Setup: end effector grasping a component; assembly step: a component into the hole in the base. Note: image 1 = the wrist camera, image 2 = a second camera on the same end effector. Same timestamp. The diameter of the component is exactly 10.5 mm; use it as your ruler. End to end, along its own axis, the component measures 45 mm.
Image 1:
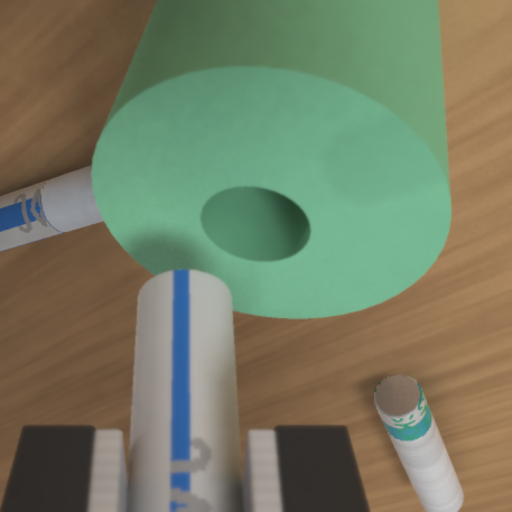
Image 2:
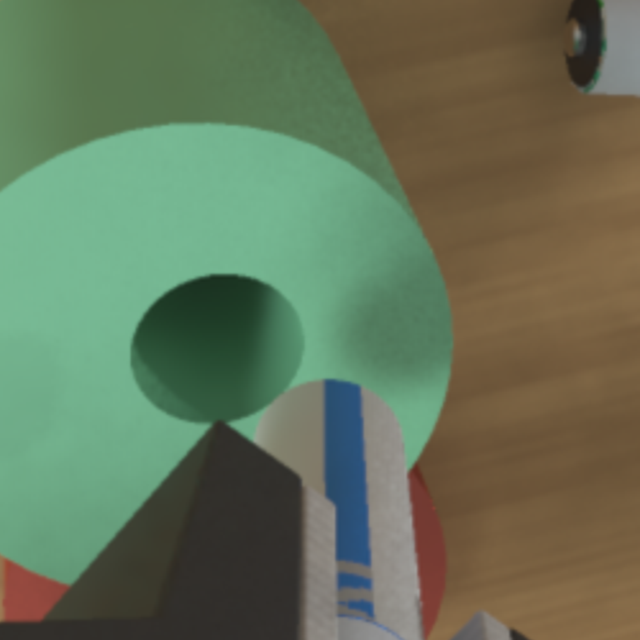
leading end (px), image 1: [184, 296]
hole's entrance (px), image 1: [254, 225]
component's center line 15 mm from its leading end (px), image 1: [184, 422]
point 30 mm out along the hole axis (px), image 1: [209, 474]
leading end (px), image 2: [328, 444]
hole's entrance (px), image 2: [218, 350]
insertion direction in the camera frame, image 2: [-0.17, -0.36, 0.92]
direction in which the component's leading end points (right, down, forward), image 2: [0.00, -0.26, 0.97]
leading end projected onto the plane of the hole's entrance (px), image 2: [305, 365]
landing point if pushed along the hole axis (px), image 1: [201, 231]

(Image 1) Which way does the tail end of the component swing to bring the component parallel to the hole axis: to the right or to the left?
left

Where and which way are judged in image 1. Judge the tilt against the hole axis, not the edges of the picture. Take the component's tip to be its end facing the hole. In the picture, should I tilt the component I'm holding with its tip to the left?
No

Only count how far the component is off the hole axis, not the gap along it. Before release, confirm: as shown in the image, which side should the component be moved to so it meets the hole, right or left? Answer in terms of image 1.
Right

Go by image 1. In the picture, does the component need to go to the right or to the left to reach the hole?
It needs to go to the right.

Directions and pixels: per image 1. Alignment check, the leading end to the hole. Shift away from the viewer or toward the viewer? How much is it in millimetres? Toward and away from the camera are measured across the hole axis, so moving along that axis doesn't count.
3 mm toward

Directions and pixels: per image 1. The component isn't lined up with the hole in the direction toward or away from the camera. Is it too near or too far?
Too far

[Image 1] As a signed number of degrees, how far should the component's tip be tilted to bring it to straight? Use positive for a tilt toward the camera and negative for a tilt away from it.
+3°
